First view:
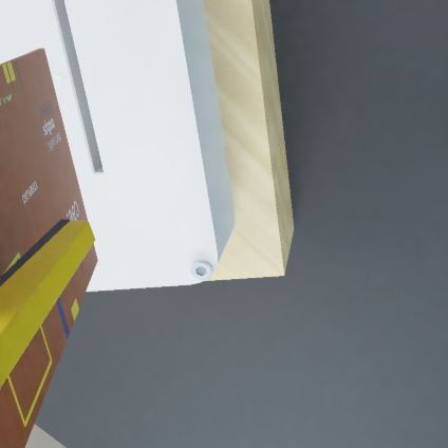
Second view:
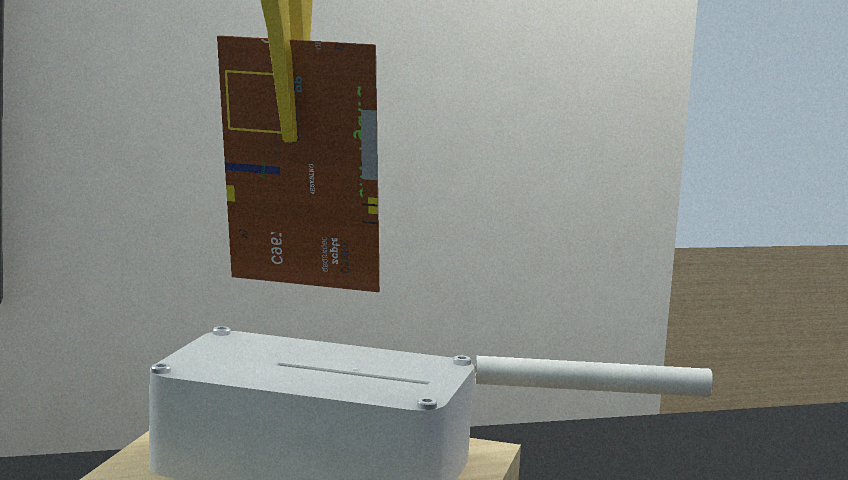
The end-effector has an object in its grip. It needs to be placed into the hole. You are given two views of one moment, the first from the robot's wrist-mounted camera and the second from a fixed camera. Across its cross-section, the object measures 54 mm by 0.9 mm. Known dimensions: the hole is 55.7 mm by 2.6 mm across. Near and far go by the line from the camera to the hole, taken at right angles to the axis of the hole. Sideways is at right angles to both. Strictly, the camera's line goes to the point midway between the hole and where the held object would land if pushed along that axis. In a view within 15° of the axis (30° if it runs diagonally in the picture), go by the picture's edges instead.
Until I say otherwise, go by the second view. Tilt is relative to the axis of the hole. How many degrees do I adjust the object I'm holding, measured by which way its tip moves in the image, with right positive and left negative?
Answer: -4°

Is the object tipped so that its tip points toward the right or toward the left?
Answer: Its tip points toward the right.

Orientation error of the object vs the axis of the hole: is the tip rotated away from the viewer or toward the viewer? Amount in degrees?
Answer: away, 10 deg

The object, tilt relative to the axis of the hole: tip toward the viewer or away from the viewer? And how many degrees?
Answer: away, 10 deg

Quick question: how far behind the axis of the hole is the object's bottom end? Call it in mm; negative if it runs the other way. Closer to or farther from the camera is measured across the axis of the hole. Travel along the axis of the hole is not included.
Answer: -1.5

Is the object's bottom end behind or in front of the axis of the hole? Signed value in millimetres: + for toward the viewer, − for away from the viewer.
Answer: 1.5
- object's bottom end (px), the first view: (71, 161)
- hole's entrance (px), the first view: (76, 77)
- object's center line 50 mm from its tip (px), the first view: (18, 232)
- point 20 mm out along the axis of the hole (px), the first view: (45, 87)
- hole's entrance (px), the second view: (351, 373)
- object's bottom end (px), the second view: (304, 284)
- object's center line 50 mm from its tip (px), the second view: (299, 146)
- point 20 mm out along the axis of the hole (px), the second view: (354, 318)
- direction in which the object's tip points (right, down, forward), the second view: [0.00, 0.93, 0.37]
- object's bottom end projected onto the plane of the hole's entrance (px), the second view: (301, 372)
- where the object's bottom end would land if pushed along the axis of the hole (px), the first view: (114, 133)
